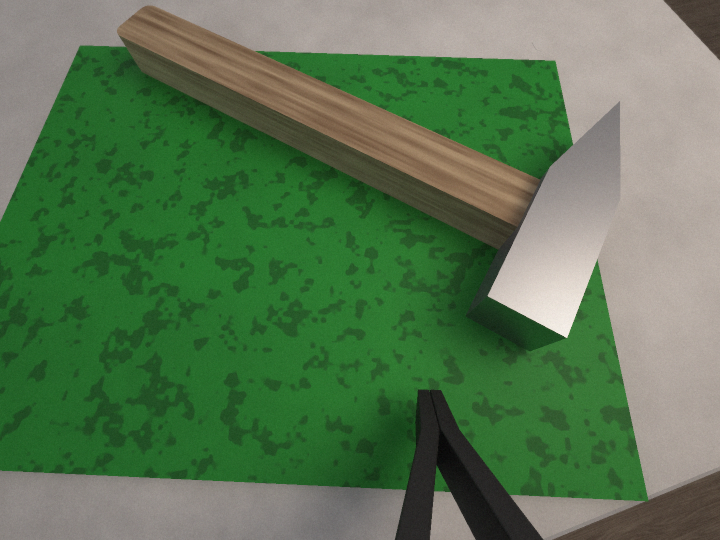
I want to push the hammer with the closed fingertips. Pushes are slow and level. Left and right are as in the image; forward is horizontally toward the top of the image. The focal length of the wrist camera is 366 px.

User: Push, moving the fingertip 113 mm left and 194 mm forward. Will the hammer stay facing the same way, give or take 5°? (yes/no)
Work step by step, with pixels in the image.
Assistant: The push goes from (428, 406) to (204, 39).
In the image, it goes mostly up.
The center of mass is at (519, 218).
The push's line passes left of the center of mass.
Pushing up, left of the center of mass, turns it clockwise.
Answer: no
